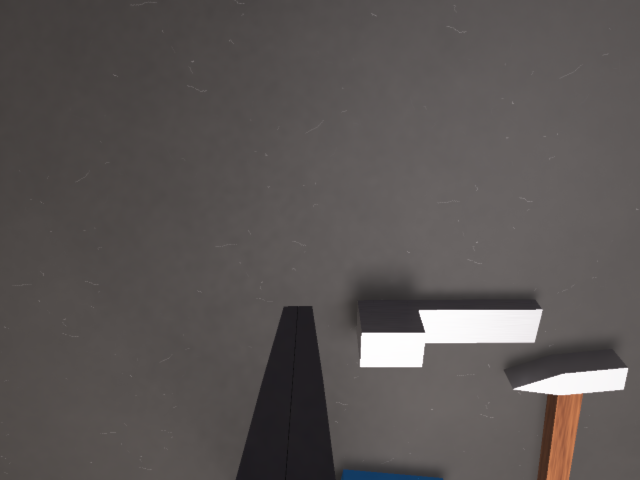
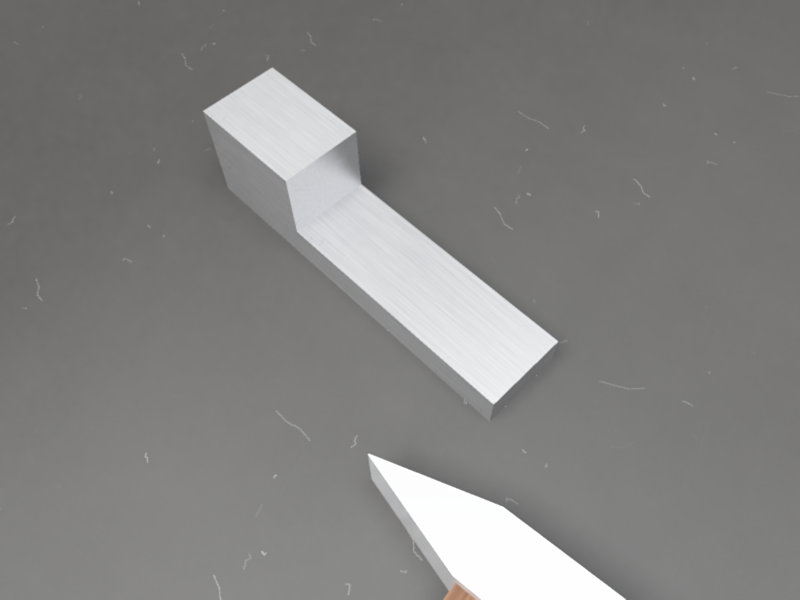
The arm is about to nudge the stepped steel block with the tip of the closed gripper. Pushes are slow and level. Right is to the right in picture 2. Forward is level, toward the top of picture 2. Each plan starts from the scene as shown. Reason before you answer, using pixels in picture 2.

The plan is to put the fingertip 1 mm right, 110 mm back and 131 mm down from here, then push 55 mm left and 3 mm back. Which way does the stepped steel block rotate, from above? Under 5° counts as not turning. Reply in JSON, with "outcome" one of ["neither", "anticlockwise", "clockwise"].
Center of mass: [340, 214]
Path: [406, 124] to [250, 132]
Looking along the push, its line passes 30 mm right of the center of mass.
Pushing on the right turns it counterclockwise.
Answer: {"outcome": "anticlockwise"}

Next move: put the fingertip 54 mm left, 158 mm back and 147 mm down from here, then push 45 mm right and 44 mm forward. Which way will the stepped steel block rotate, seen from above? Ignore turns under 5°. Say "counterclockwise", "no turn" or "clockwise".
Center of mass: [340, 214]
Path: [246, 261] to [381, 162]
Looking along the push, its line passes 10 mm left of the center of mass.
Pushing on the left turns it clockwise.
Answer: clockwise
